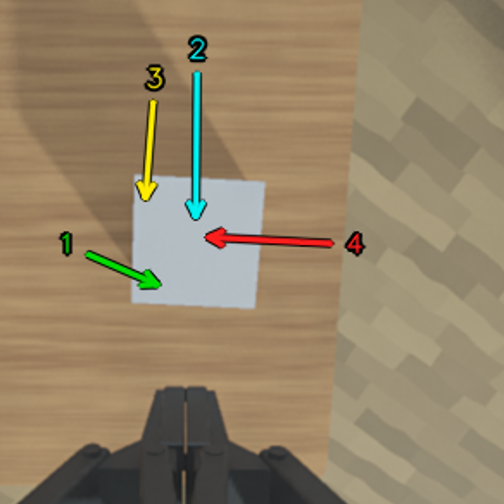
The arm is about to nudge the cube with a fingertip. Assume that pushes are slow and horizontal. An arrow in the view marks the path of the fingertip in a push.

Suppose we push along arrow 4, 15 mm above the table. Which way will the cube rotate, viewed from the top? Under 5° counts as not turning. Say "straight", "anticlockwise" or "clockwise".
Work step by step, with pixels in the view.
The push goes from [330, 243] to [208, 237].
In the view, it goes mostly left.
The center of mass is at [195, 238].
The push's line passes through the center of mass.
Pushing left, through the center of mass, slides it with almost no turn.
Answer: straight
